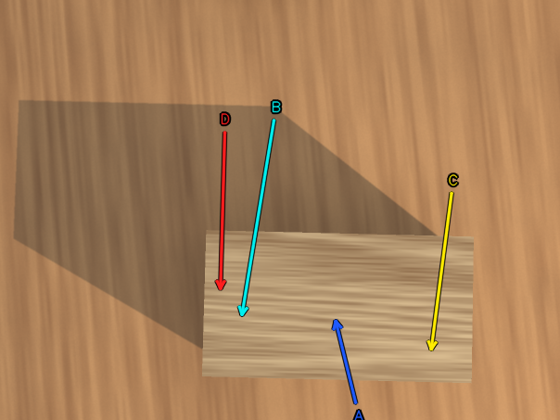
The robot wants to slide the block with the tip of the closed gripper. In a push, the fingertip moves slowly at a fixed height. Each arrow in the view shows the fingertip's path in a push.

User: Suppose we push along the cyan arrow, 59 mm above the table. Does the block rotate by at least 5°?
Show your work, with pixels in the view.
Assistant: The push goes from (273, 120) to (241, 314).
In the view, it goes mostly down.
The center of mass is at (333, 301). Projected to the push's height, it's at (336, 304).
The push's line passes left of the center of mass.
Pushing down, left of the center of mass, turns it counterclockwise.
Answer: Yes
